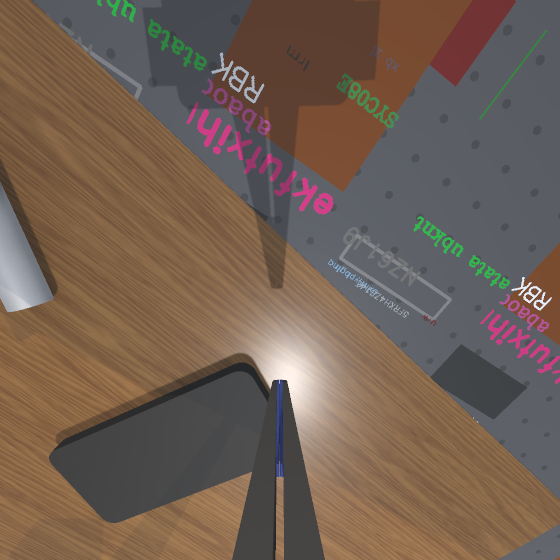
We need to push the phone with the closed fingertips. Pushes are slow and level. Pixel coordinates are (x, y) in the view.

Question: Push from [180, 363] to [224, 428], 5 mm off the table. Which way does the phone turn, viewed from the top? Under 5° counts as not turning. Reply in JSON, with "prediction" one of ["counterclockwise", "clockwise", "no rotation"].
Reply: {"prediction": "clockwise"}
